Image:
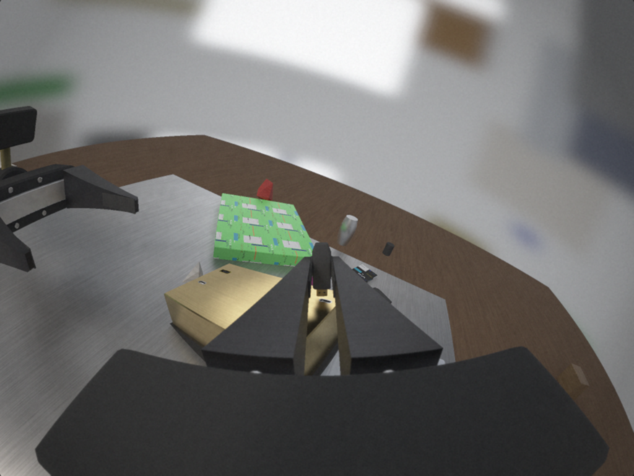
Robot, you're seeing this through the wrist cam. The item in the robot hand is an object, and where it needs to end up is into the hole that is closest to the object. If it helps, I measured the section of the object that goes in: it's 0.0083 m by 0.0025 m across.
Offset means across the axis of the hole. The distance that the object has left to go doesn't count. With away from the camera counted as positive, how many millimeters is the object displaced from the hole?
4.1 mm
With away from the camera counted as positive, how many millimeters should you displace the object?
-4.1 mm
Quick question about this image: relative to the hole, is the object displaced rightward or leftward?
It's displaced leftward.
